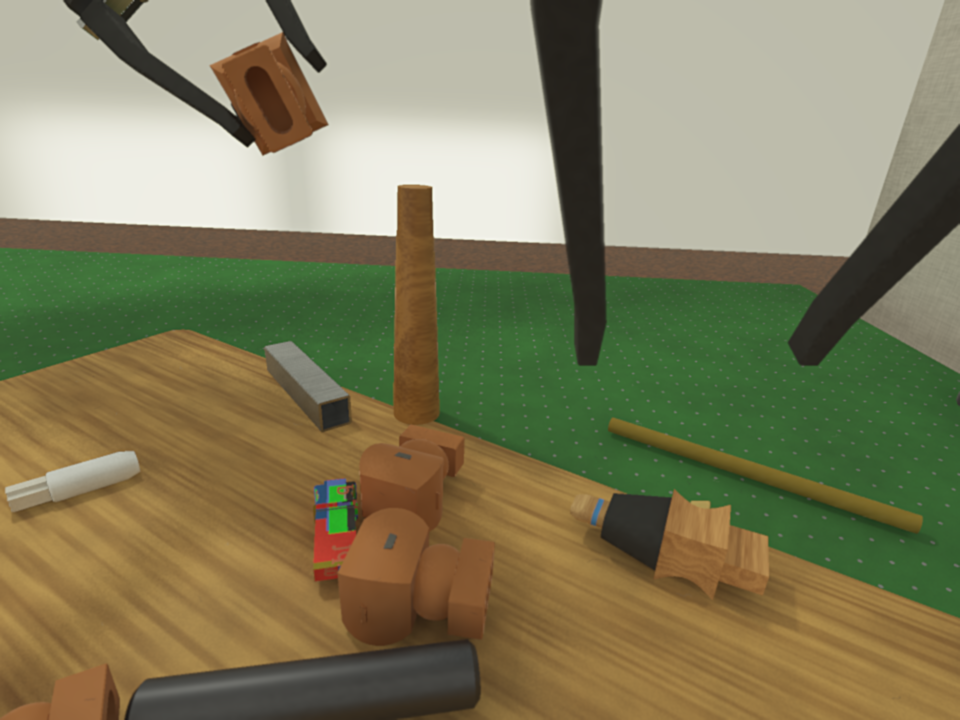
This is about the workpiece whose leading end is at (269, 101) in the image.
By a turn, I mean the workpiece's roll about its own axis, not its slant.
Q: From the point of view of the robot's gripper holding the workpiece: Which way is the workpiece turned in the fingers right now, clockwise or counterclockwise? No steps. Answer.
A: Counterclockwise
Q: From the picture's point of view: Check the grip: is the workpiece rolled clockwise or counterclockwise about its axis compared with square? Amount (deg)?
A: Clockwise, 19 degrees
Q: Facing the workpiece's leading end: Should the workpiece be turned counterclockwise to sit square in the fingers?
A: Yes
